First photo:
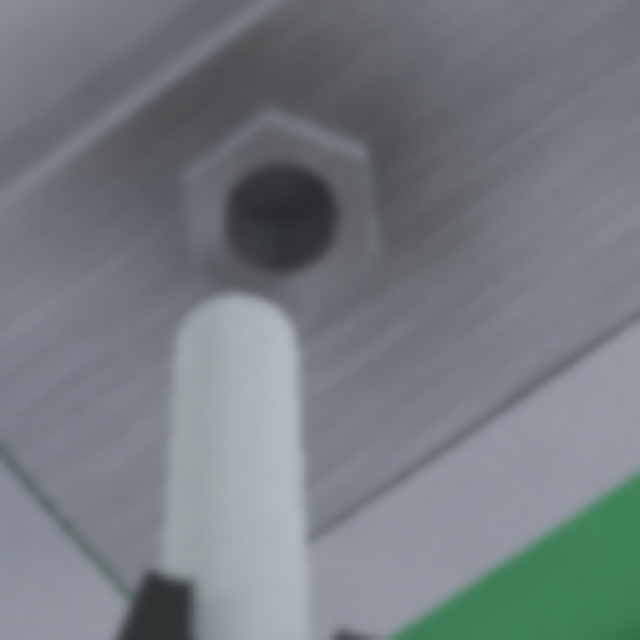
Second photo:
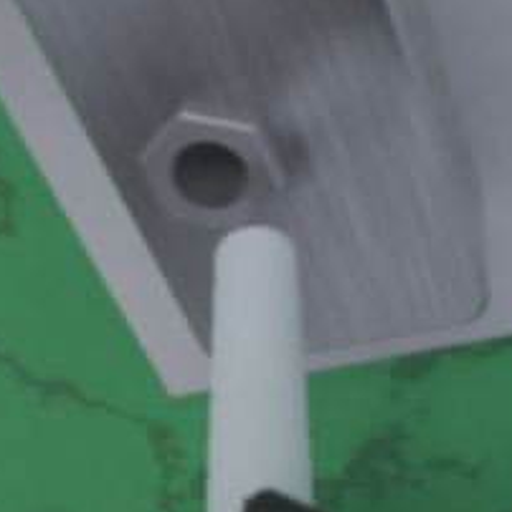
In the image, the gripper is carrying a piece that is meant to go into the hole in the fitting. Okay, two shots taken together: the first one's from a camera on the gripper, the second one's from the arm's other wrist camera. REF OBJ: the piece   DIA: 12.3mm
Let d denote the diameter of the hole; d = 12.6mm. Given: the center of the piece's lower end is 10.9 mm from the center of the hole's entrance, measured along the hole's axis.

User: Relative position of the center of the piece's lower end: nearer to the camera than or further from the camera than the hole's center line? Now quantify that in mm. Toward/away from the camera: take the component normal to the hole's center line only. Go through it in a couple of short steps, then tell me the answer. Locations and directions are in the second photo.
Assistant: The second photo: tip at [256, 258], hole at [209, 175]
The first photo: tip at [236, 347], hole at [281, 218]
Let g be the gap along the axis, d the offset away from the second photo's camera, and s the offset to the right in the second photo
s ≈ 10.7 mm
In the second photo it looks 9.4 mm out along the axis: 0.54 g + 0.84 d - 0.06 s = 9.4
In the first photo it looks -5.6 mm across the axis (right is positive): -1.0 d - 0.07 s = -5.6
Solving: g = 11.1 mm, d = 4.9 mm
Final answer: Further, 4.9 mm
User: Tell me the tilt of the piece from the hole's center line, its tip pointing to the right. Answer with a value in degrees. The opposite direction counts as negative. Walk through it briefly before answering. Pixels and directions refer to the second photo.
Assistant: Tip at [256, 258]
30 mm back along its center line: [258, 404]
If it were straight, that would be at [220, 395]
The difference has a component of 39.4 px to the right
At about 7.8 px/mm, that's 39.4 / 7.8 = 5.1 mm
Its back end leans asin(5.1 / 30) = 10° that way, so its tip points to the left
Final answer: -10
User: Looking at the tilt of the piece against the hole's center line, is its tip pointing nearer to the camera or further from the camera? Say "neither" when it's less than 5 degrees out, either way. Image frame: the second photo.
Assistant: neither
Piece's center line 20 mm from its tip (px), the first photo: [235, 452]
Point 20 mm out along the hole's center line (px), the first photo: [285, 276]
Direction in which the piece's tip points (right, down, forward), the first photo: [0.00, -0.51, 0.86]
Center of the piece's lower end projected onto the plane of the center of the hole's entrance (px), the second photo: [266, 219]
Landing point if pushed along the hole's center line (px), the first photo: [236, 313]
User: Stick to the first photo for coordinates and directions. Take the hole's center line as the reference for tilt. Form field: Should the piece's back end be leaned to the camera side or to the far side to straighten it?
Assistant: The back end should be leaned 10° to the camera side.
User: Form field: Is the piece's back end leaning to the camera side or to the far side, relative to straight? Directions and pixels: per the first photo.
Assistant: The back end leans 10° to the far side.
